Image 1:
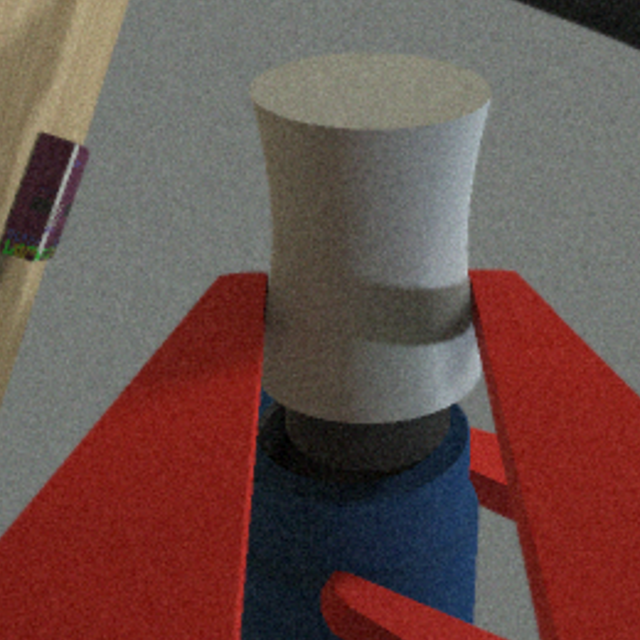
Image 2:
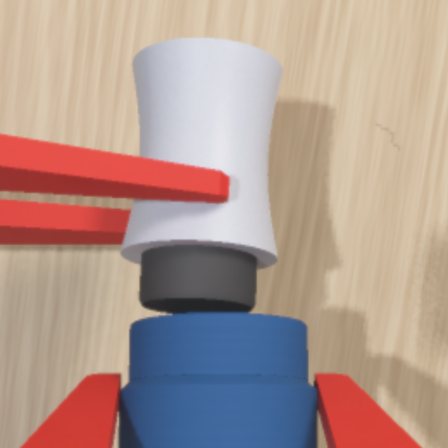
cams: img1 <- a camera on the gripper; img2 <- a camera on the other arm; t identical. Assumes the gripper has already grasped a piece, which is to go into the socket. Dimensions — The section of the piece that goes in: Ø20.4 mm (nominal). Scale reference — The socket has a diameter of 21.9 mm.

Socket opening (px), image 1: [348, 428]
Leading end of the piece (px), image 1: [368, 426]
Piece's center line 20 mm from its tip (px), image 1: [369, 280]
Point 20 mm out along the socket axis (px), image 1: [350, 288]
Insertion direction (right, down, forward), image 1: [-0.04, 0.94, 0.34]
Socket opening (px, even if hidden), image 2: [219, 325]
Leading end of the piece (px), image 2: [197, 307]
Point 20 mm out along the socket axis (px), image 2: [219, 214]
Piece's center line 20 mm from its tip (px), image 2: [202, 196]
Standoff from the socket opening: 2.8 mm
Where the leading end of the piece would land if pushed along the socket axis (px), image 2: [197, 323]
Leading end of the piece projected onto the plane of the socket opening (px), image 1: [367, 445]

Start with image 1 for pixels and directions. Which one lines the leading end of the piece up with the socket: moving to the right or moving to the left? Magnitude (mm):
Left, 2.4 mm

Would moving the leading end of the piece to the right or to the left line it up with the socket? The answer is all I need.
Left

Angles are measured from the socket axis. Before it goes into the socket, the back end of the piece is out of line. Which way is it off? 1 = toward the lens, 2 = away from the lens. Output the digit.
2

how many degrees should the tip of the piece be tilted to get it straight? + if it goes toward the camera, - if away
-2°

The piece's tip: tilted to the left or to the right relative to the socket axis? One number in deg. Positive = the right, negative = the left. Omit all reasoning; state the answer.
0

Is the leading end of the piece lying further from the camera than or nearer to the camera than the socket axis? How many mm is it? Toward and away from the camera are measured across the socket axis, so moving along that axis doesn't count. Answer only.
Nearer, 3.8 mm

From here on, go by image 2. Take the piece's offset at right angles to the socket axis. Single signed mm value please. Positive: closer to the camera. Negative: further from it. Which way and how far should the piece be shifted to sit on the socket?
-2.4
